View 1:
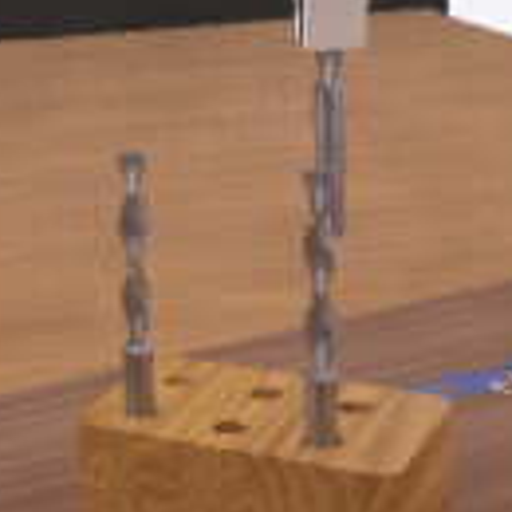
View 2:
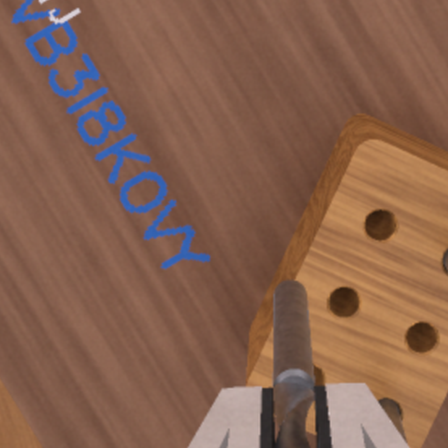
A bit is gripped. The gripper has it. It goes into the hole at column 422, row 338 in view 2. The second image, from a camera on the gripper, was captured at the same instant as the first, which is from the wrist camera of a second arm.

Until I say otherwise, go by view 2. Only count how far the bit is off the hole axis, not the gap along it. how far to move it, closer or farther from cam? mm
farther, 25.7 mm
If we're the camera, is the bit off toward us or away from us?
toward us
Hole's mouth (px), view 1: (228, 425)
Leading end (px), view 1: (330, 234)
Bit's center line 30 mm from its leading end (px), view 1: (328, 74)
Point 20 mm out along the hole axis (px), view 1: (225, 315)
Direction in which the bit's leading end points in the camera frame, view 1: [0.05, 0.98, 0.19]
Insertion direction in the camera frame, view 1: [0.05, 0.98, 0.19]
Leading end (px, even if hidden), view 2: (290, 294)
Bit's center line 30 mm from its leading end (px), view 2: (294, 400)
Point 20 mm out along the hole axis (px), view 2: (443, 396)
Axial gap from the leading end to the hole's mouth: 26.1 mm
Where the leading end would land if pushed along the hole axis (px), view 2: (288, 235)
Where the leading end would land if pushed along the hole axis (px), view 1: (332, 369)
